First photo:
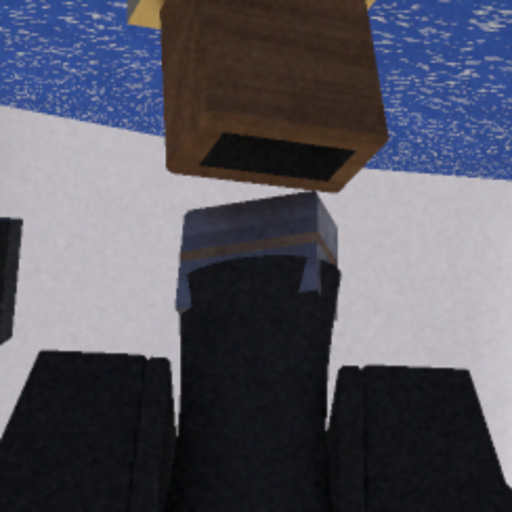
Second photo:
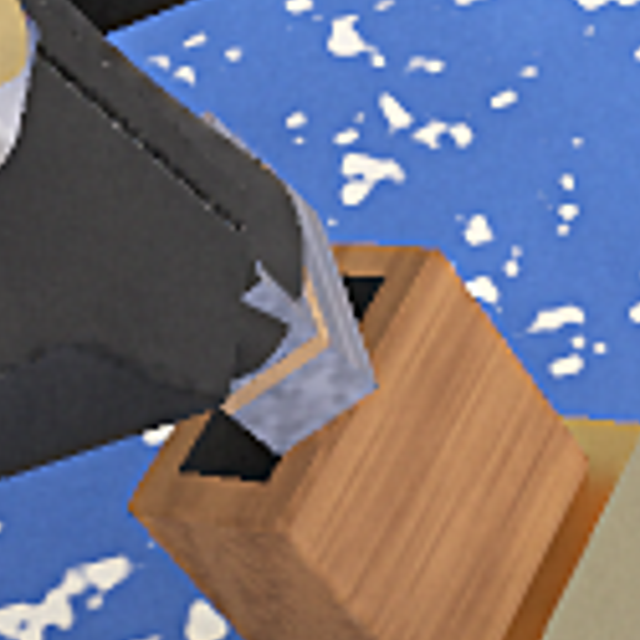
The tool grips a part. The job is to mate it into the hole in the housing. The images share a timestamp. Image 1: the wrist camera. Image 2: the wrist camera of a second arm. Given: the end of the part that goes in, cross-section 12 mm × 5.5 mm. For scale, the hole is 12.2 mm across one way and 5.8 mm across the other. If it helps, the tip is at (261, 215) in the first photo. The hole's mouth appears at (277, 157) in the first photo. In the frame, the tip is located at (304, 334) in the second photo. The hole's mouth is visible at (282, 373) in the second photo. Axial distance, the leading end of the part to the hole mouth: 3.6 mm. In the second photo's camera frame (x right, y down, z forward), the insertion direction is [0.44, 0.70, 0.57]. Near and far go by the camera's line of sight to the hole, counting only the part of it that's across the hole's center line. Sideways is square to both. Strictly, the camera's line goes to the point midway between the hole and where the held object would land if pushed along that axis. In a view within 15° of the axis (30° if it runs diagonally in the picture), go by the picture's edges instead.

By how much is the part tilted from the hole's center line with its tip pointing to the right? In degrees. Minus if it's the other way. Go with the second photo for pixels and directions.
8
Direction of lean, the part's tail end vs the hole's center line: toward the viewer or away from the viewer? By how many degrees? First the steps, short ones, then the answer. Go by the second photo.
If it were straight, the part would be seen about 53° from end-on
It's seen about 50° from end-on
Its tail end leans 53 - 50 = 3° toward the viewer, so its tip points away from the viewer
Final answer: Toward, 3 deg
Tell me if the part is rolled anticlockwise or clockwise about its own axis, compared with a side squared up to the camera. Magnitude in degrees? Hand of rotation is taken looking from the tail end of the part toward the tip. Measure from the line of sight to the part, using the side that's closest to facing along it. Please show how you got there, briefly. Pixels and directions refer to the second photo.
Across its tip, its midline runs from (258, 366) to (349, 302)
Square to the camera, that would run from (265, 377) to (342, 291)
So it's rolled about 21° clockwise
Final answer: Clockwise, 21 deg
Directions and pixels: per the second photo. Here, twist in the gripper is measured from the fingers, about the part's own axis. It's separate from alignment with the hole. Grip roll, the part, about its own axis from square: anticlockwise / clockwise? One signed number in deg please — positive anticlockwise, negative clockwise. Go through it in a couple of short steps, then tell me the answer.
Across its tip, its midline runs from (258, 366) to (349, 302)
Square in the fingers, that would run from (257, 350) to (351, 318)
So it's rolled about 21° anticlockwise
Final answer: 21
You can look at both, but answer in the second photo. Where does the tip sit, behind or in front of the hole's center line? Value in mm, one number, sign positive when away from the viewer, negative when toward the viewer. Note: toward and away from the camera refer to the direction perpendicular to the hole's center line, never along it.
-3.4
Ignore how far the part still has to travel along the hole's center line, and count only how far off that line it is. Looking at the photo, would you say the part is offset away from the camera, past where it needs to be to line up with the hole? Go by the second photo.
No
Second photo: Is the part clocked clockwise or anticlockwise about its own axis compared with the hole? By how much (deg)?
Anticlockwise, 43 deg
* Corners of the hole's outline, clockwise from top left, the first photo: (223, 132), (356, 150), (327, 181), (198, 165)
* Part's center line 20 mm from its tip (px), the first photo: (250, 448)
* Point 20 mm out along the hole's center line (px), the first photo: (302, 390)
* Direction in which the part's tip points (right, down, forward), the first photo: [0.03, -0.76, 0.65]
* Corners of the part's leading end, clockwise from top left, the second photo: (234, 285), (322, 224), (378, 387), (284, 452)
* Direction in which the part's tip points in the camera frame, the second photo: [0.51, 0.58, 0.63]
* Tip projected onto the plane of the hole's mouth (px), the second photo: (341, 382)
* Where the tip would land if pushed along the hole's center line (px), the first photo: (258, 178)
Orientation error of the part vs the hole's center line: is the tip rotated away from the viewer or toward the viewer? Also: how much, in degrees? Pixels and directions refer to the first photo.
Away, 5 deg
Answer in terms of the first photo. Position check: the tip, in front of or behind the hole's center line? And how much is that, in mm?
Behind, 3.4 mm
